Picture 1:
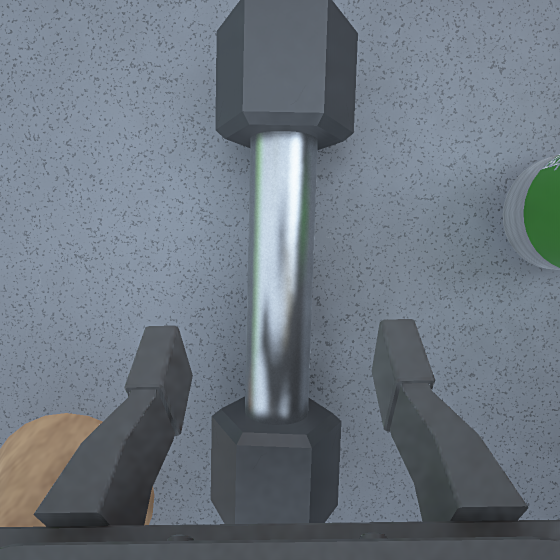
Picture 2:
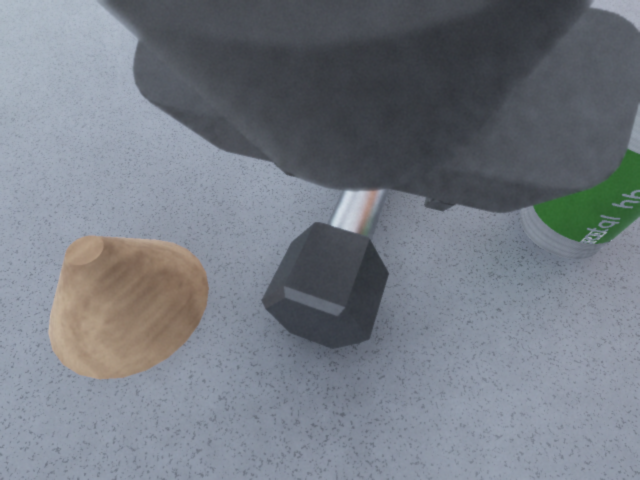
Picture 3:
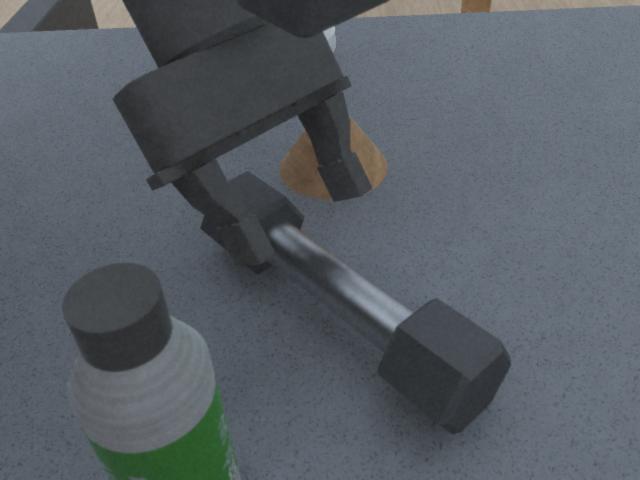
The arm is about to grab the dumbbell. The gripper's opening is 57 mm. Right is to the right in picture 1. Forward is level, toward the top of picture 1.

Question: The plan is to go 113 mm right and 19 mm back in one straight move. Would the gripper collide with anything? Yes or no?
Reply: No
